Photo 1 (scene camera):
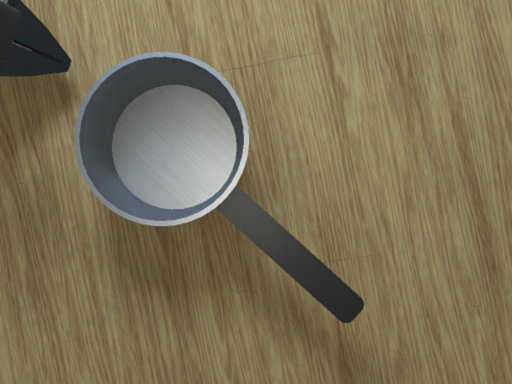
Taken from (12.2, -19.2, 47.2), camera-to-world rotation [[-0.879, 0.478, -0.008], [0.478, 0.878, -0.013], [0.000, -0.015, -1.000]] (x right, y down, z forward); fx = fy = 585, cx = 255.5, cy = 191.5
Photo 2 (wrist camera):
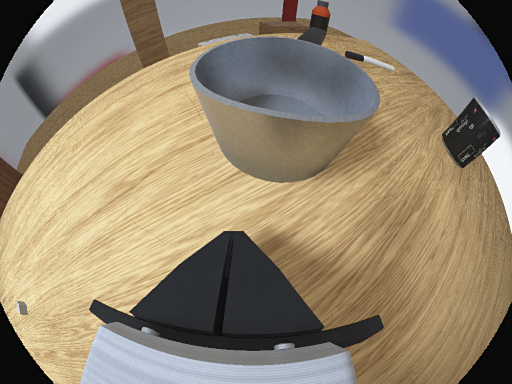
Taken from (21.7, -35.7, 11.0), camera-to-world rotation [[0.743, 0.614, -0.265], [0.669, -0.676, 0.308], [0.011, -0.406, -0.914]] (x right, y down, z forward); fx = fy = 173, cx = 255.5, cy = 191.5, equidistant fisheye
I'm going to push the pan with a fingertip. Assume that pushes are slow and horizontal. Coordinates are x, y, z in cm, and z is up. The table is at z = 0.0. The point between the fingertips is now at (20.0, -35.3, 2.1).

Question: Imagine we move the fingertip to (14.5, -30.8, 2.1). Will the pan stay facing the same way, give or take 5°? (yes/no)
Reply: no
